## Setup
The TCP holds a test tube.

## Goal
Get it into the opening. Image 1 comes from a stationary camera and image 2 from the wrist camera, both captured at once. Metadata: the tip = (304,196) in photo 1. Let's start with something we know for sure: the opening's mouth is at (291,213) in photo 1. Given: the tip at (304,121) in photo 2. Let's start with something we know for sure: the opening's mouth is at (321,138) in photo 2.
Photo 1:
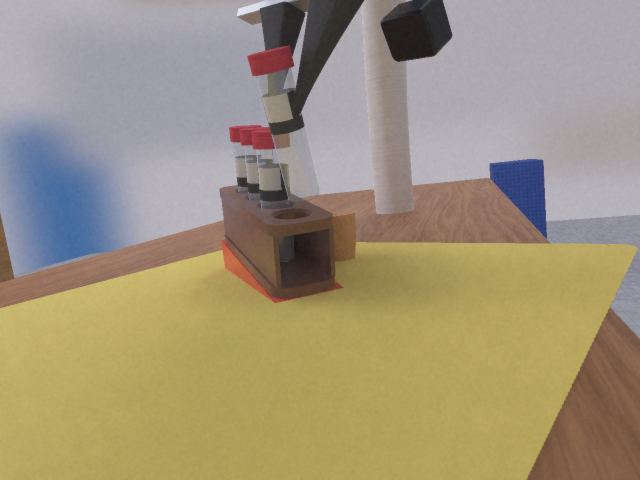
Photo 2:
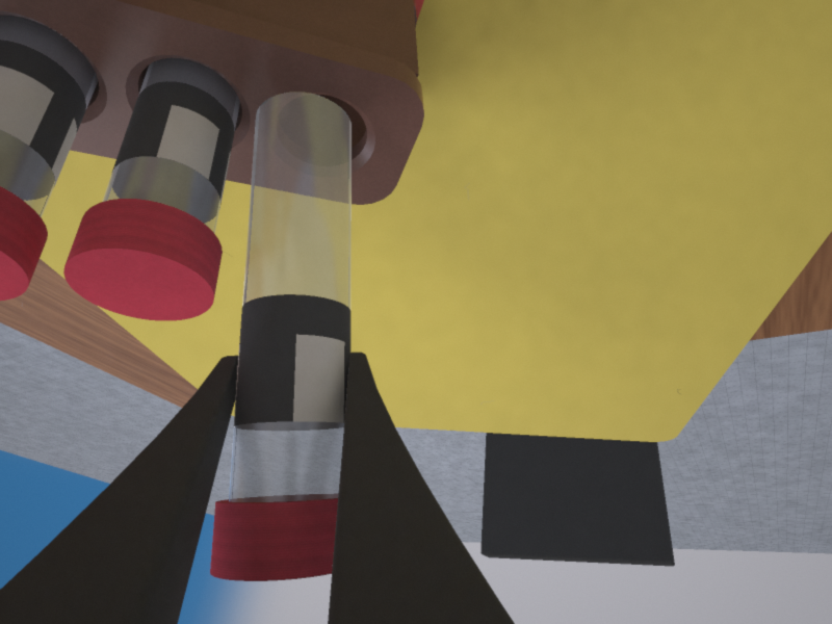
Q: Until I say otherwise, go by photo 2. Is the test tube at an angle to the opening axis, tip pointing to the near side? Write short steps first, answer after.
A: Tip at (304,121)
50 mm back along its center line: (296,349)
If it were straight, that would be at (285,327)
The difference has a component of 27.3 px to the far side
At about 2.54 px/mm, that's 27.3 / 2.54 = 10.7 mm
Its tail end leans asin(10.7 / 50) = 12° that way, so its tip points to the near side
=> Yes
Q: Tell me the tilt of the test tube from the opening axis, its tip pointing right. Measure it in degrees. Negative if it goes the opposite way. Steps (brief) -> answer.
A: Tip at (304,121)
50 mm back along its center line: (296,349)
If it were straight, that would be at (285,327)
The difference has a component of 12.1 px right
At about 5.86 px/mm, that's 12.1 / 5.86 = 2.1 mm
Its tail end leans asin(2.1 / 50) = 2° that way, so its tip points left
=> -2
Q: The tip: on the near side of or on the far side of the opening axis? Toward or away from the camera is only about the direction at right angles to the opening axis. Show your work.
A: Photo 2: tip at (304,121), opening at (321,138)
Photo 1: tip at (304,196), opening at (291,213)
Let g be the gap along the axis, d the offset away from photo 2's camera, and s the offset to the right in photo 2
s ≈ -4.1 mm
In photo 2 it looks -3.0 mm out along the axis: 0.67 g + 0.74 d + 0.02 s = -3.0
In photo 1 it looks 10.1 mm out along the axis: 0.97 g - 0.1 d - 0.22 s = 10.1
Solving: g = 8.3 mm, d = -11.5 mm
=> Near side
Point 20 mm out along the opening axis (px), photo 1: (289,181)
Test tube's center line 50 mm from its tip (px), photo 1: (284,117)
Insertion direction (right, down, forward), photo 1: [0.05, 0.95, 0.30]
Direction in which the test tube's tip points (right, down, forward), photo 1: [0.21, 0.88, 0.43]
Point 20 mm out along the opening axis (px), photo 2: (317,201)
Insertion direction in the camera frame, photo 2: [-0.04, -0.87, 0.49]
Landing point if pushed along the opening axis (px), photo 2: (307,96)
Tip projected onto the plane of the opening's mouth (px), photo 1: (305,209)
